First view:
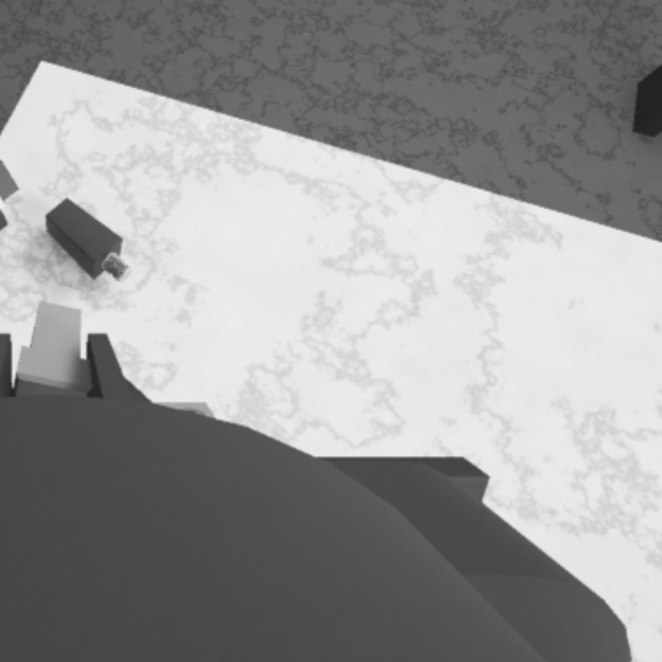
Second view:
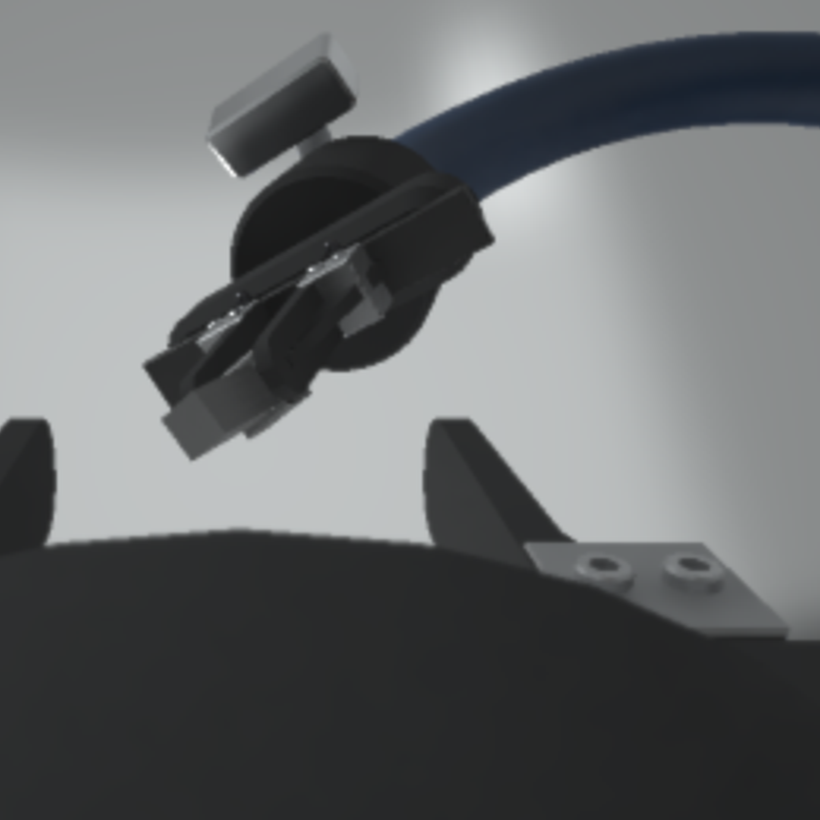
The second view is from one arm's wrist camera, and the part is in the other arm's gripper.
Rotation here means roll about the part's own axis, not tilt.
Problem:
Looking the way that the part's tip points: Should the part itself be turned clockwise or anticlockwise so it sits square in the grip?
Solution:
anticlockwise

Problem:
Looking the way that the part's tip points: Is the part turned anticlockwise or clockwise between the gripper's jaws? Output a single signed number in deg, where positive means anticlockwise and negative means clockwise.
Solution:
-12

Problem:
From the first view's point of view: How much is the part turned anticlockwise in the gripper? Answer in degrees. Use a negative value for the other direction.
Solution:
-12

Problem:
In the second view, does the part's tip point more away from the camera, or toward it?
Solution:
toward

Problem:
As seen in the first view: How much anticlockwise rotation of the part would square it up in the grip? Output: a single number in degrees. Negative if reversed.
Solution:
12
